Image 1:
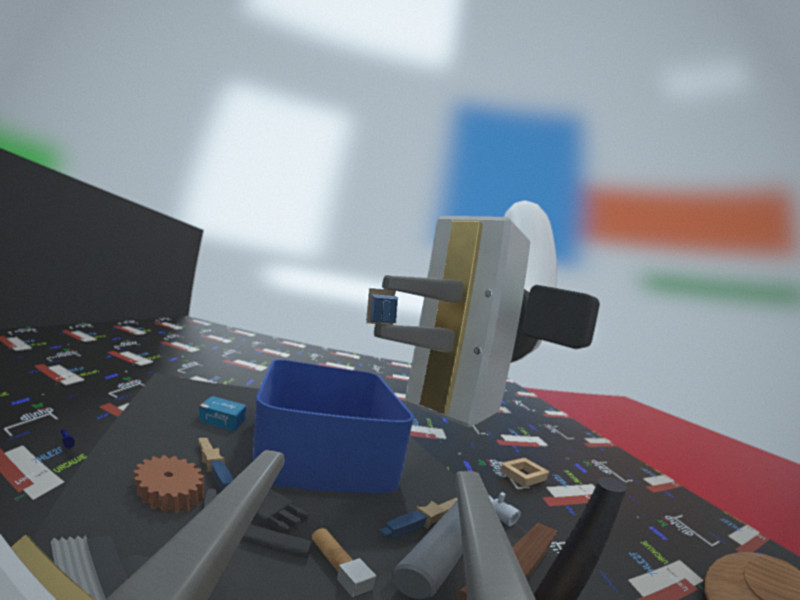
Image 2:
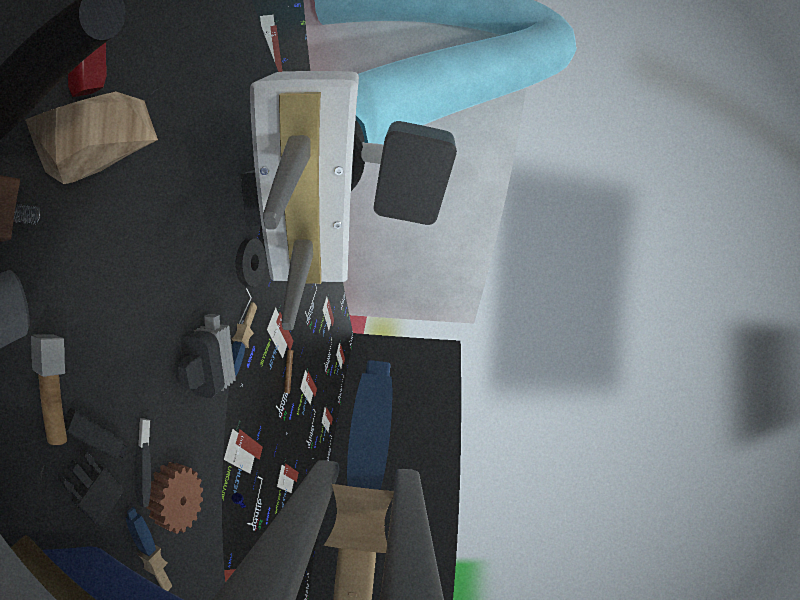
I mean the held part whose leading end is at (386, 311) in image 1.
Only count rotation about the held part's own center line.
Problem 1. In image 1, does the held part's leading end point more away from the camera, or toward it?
Toward
